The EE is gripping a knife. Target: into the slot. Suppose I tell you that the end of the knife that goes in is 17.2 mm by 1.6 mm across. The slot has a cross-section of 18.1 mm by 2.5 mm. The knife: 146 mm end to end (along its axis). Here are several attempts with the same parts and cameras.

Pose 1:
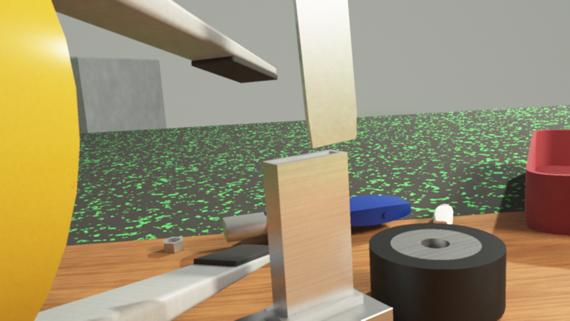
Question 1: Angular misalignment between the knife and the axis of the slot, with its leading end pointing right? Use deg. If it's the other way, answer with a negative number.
+3

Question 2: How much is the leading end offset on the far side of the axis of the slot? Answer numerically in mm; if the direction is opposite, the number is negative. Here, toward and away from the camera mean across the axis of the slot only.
+6.0

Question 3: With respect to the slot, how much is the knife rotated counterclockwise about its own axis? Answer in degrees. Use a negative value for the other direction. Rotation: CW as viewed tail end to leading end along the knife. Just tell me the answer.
0

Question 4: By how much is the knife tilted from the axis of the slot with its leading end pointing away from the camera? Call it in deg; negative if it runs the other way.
+1

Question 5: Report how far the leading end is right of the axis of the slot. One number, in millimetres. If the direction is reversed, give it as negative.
+8.3

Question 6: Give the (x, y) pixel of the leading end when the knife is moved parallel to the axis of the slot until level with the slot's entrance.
[334, 151]

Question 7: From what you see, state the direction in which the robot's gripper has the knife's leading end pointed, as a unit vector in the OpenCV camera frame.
[0.11, 0.97, 0.19]

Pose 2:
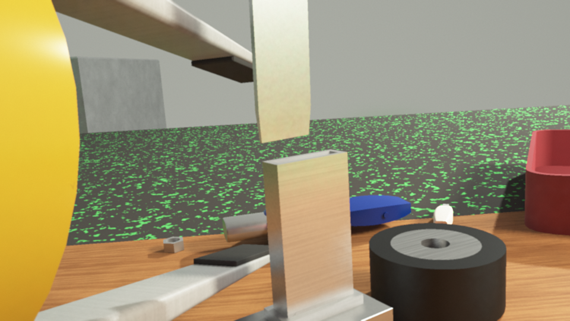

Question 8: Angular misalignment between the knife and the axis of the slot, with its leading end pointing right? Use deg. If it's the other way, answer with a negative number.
-1

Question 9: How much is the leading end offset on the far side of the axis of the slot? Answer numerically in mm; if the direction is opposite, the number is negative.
-4.9

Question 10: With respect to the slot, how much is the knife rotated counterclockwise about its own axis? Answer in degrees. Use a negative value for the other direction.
+5

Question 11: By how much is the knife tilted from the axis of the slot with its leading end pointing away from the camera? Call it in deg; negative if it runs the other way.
+2

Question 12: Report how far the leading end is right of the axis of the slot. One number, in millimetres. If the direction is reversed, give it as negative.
-5.2

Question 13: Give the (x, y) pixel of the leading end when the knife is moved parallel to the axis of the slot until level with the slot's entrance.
[286, 161]

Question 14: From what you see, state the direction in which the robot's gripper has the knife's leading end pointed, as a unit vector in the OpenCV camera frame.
[0.04, 0.97, 0.22]

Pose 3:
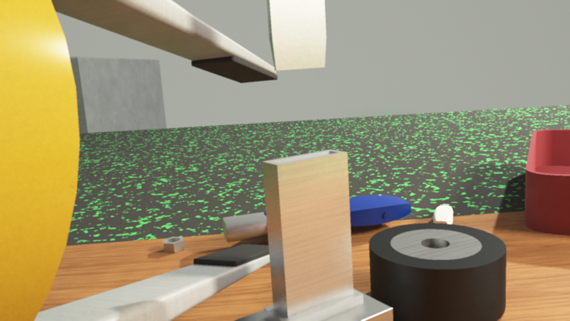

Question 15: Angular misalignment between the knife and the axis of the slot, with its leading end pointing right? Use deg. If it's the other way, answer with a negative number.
0

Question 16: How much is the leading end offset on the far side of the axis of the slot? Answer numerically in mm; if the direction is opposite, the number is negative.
0.0

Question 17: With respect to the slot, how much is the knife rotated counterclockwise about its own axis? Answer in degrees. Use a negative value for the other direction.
0

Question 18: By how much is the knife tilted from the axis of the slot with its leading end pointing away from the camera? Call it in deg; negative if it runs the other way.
0

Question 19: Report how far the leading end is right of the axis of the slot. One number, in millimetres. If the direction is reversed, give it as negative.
0.0

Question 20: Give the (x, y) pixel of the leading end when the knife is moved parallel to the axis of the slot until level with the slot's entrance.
[305, 156]

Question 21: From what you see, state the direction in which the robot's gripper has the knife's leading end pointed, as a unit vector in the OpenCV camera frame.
[0.07, 0.98, 0.18]

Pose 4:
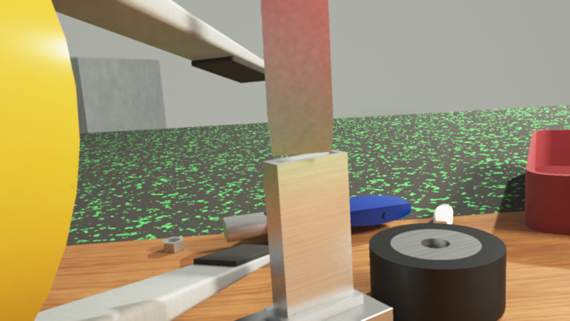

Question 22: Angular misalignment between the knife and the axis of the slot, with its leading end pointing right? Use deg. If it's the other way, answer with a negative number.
0

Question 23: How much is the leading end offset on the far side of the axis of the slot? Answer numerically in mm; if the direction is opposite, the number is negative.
-5.7

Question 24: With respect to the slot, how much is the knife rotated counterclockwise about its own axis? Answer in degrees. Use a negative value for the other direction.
-25

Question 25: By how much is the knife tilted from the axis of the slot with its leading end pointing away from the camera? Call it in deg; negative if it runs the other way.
-2

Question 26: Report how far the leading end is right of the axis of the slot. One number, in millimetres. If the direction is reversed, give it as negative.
-0.9

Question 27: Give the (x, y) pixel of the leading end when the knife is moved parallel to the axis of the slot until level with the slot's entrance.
[302, 160]

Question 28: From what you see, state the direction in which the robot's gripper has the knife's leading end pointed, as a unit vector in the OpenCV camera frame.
[0.06, 0.99, 0.15]

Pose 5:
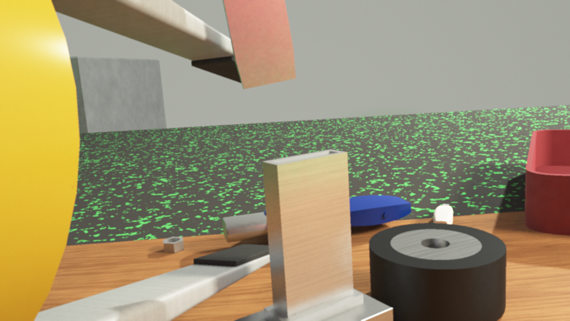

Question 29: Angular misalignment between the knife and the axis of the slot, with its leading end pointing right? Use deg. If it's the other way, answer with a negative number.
+7

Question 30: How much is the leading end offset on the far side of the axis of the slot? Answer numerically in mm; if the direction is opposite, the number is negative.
+9.1

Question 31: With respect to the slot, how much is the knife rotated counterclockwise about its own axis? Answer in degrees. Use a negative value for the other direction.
-15

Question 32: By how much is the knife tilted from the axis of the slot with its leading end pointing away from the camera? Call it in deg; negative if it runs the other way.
+2

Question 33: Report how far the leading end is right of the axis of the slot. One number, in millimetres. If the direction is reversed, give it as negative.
-8.7

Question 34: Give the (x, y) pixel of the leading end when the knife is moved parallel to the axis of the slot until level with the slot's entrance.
[274, 153]

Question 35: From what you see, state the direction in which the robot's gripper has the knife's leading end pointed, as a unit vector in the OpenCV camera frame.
[0.18, 0.96, 0.22]
